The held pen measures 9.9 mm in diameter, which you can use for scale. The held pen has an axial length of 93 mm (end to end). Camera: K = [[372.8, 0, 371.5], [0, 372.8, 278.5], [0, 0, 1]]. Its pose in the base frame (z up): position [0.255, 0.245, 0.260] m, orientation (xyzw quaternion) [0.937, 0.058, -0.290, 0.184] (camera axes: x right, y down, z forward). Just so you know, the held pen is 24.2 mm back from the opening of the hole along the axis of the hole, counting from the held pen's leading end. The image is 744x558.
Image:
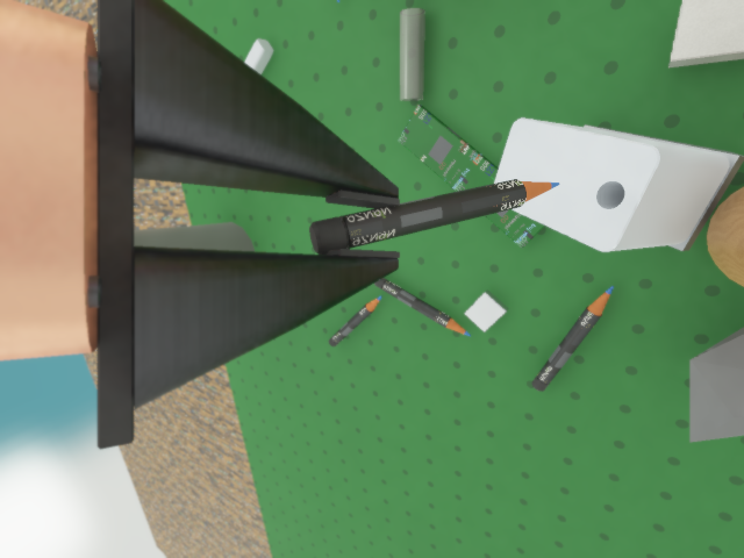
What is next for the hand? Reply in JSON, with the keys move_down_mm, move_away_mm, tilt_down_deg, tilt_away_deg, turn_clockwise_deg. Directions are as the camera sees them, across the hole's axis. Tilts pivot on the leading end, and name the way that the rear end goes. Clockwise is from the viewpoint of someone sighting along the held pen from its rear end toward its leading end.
{"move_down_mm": 3.6, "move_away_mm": -5.3, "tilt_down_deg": -11, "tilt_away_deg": -6, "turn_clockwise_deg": 0}
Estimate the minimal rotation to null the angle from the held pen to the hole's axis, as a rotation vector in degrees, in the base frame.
[-10, 5, -6]
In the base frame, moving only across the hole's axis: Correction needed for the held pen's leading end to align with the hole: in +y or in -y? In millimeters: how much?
-y, 3.0 mm
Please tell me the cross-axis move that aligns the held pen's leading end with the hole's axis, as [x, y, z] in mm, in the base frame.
[4.9, -3.0, 2.8]
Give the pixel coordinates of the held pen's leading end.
(558, 183)
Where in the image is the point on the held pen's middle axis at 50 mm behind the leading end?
(441, 210)
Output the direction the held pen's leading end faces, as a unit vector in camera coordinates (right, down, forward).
[0.91, -0.25, 0.32]
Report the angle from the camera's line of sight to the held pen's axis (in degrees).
43°
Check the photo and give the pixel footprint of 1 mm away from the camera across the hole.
2.6
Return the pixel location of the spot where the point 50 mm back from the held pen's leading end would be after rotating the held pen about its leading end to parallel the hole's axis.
(451, 180)
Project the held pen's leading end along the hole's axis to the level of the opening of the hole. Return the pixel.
(598, 185)
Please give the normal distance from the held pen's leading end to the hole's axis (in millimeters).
6.4 mm
